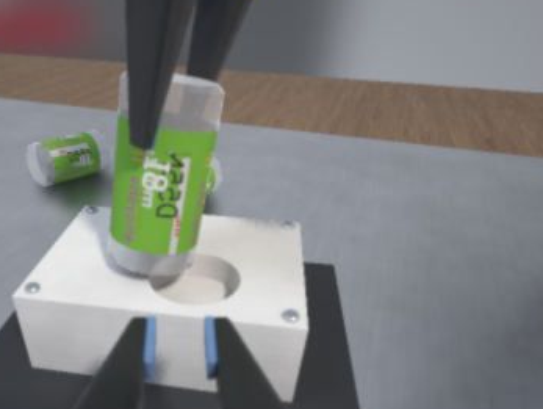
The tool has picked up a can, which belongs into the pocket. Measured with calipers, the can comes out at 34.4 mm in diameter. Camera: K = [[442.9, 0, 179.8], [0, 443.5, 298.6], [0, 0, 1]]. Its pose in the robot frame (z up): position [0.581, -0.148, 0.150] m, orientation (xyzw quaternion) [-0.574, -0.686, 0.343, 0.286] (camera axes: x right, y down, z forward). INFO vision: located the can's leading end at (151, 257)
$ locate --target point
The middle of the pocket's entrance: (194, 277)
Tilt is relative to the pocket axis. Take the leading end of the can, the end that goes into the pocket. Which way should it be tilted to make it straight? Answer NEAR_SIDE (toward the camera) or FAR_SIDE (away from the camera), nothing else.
FAR_SIDE
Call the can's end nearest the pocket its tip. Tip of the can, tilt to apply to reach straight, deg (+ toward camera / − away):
-5.7°
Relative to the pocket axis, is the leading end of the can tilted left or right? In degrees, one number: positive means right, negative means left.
-8.7
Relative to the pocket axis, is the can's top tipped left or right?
Right
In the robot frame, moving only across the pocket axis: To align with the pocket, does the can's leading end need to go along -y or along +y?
+y
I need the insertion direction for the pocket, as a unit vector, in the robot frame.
[0.00, 0.00, -1.00]
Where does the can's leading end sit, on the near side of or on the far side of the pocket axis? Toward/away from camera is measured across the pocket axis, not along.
Far side
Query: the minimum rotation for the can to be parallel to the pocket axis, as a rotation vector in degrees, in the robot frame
[7, 7, 0]
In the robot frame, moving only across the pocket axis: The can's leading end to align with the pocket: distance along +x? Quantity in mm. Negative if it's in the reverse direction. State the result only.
+6.8
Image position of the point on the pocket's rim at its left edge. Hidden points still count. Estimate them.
(148, 277)
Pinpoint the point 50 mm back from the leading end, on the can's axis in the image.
(167, 127)
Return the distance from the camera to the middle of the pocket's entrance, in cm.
17.2 cm
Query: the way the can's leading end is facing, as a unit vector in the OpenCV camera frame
[-0.15, 0.85, 0.51]
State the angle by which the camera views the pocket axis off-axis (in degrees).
55.9°
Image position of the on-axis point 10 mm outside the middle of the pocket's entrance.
(194, 255)
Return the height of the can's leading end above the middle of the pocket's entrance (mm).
2.8 mm
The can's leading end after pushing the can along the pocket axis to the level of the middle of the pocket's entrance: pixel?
(151, 263)
